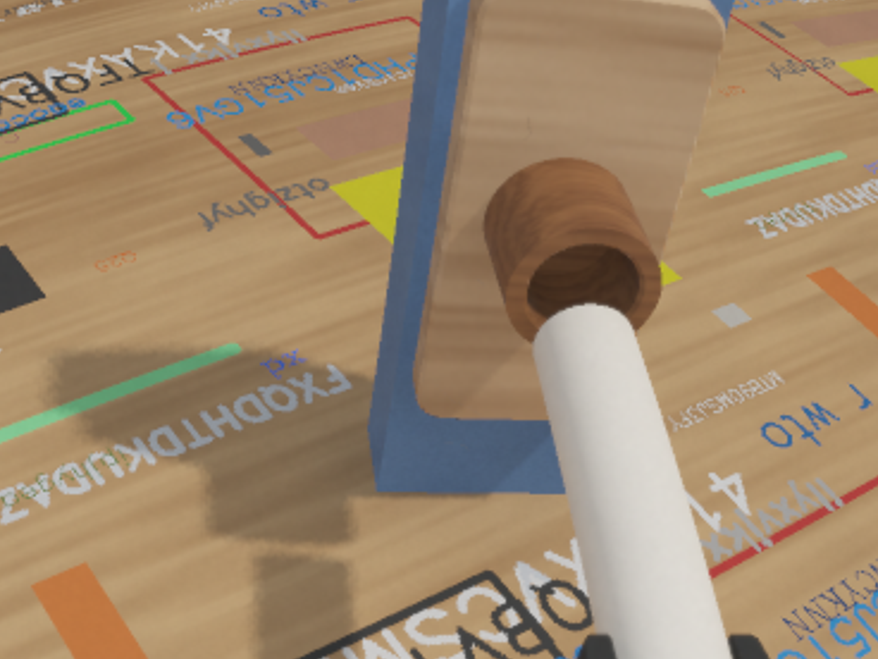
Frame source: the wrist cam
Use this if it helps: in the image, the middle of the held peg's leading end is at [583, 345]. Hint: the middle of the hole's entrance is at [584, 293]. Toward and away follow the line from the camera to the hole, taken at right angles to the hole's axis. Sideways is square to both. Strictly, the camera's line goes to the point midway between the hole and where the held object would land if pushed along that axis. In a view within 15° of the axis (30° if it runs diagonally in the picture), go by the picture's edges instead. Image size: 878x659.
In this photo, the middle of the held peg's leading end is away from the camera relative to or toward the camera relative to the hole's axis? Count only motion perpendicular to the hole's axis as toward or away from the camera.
away
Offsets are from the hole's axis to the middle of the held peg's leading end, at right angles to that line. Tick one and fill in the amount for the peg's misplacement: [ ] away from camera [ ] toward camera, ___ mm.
Away from camera, 5.0 mm
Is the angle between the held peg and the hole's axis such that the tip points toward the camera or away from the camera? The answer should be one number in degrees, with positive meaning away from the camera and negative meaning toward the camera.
1
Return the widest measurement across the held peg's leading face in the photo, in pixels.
103 px
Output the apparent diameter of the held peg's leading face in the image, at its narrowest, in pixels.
77 px
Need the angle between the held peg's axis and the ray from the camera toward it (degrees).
43°
